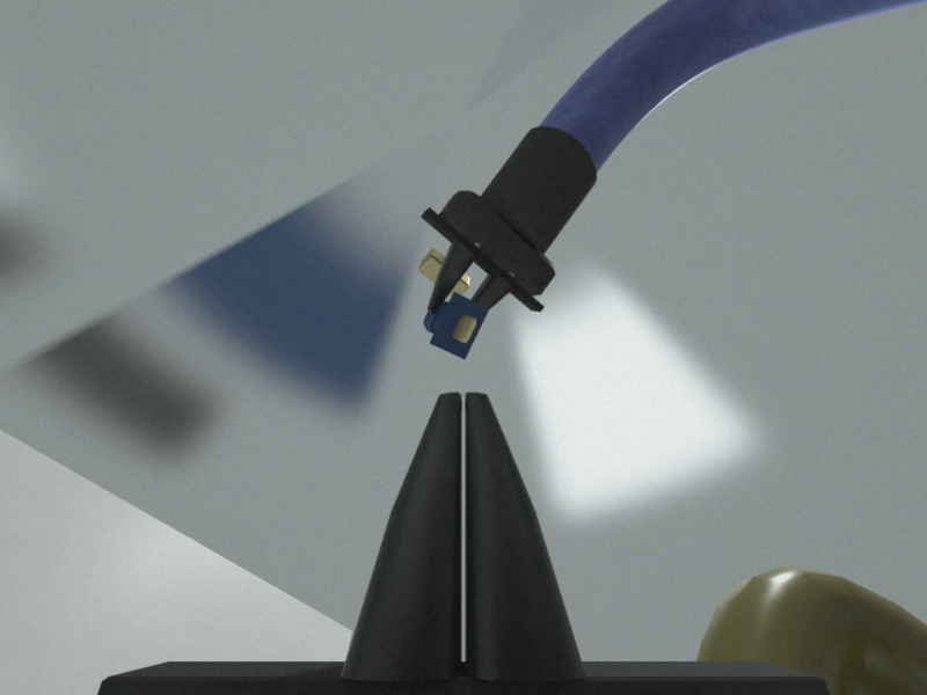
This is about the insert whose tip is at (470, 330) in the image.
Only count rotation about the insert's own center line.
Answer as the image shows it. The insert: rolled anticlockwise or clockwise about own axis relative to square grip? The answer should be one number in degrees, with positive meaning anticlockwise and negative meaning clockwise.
11
